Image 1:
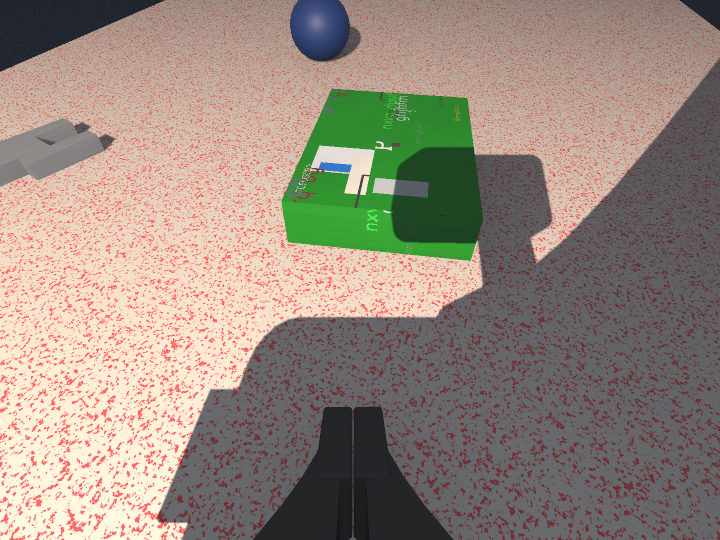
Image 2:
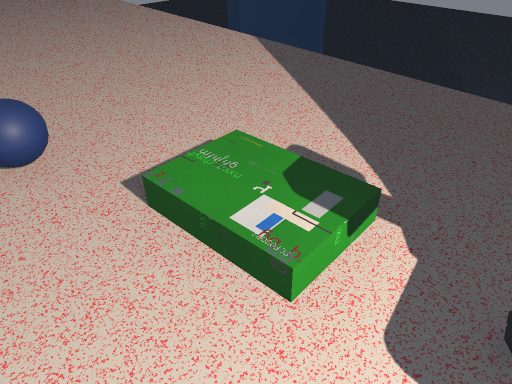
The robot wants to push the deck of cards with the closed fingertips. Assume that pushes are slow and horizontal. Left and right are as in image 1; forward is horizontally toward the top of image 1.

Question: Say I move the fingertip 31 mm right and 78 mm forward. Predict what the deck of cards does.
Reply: It slides, and turns counterclockwise by about 10° (seen from above).

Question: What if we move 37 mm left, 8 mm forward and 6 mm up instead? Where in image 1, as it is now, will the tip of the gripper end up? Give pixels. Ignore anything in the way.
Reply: (201, 390)
